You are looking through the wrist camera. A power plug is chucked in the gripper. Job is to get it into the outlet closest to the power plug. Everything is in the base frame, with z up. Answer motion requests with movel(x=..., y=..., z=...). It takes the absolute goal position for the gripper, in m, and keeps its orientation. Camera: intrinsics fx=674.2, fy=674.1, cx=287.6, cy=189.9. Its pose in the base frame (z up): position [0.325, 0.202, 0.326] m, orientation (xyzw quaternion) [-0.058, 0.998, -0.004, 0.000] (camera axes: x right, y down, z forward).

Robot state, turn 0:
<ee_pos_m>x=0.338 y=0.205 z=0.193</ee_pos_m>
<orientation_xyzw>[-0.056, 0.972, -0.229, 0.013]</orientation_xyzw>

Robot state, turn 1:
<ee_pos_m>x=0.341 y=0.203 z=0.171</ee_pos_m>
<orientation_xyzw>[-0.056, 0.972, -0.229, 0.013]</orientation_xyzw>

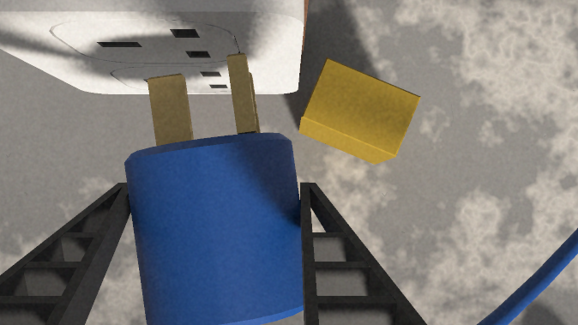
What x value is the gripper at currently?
0.341

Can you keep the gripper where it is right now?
movel(x=0.341, y=0.203, z=0.171)
